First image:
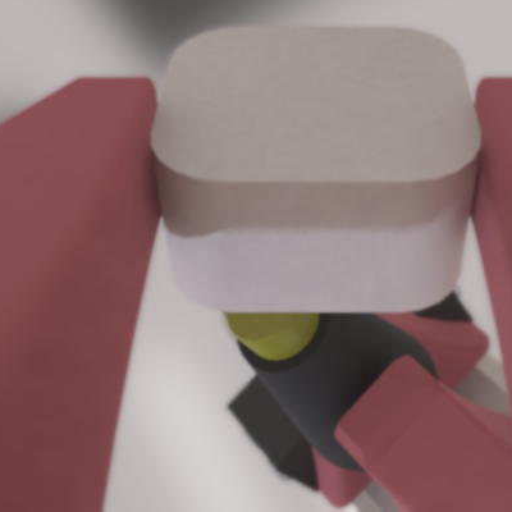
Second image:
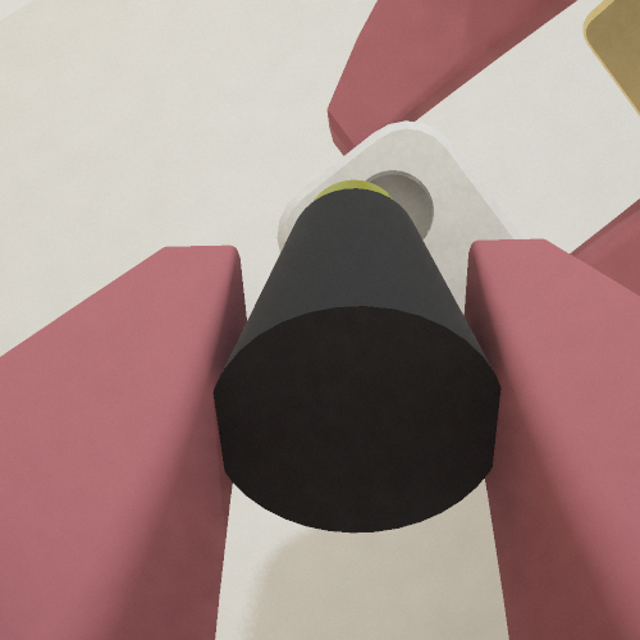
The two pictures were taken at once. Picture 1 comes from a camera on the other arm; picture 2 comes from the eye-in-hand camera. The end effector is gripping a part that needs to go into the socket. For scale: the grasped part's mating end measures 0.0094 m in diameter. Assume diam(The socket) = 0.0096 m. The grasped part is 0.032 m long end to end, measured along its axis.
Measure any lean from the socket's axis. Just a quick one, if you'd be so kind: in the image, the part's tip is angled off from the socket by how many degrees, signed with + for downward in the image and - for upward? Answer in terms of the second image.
-29°
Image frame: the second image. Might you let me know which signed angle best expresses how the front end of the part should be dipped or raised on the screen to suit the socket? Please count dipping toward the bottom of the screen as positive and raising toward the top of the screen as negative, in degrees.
+29°
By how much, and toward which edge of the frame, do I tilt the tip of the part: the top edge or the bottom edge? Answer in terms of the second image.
29° toward the bottom edge
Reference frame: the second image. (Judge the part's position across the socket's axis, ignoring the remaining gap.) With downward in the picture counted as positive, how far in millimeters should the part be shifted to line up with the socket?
-1.4 mm
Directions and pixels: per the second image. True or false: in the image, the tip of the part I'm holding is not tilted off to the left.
False
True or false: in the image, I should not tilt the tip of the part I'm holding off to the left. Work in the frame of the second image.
True
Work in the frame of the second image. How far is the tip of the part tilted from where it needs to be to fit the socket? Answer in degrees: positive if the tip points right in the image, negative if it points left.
-3°
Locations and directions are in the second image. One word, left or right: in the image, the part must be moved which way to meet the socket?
right
